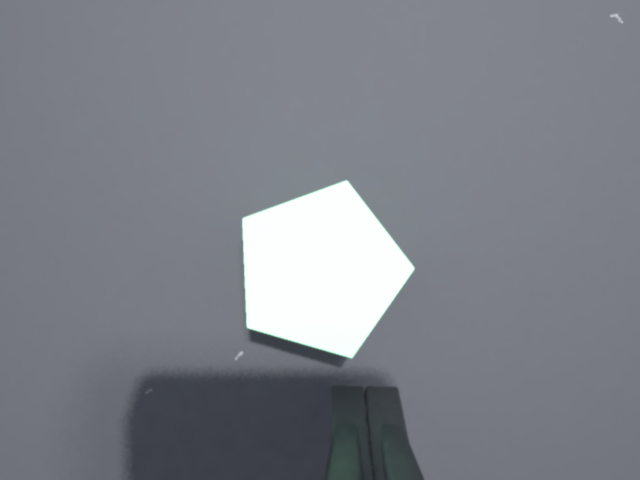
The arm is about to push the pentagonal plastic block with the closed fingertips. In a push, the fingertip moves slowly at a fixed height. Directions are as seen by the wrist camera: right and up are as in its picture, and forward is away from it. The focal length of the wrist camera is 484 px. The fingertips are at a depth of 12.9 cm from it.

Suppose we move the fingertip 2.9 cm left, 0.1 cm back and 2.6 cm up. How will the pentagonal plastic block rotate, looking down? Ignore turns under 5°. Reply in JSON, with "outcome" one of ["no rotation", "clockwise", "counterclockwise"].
{"outcome": "clockwise"}

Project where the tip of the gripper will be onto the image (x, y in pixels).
(253, 300)
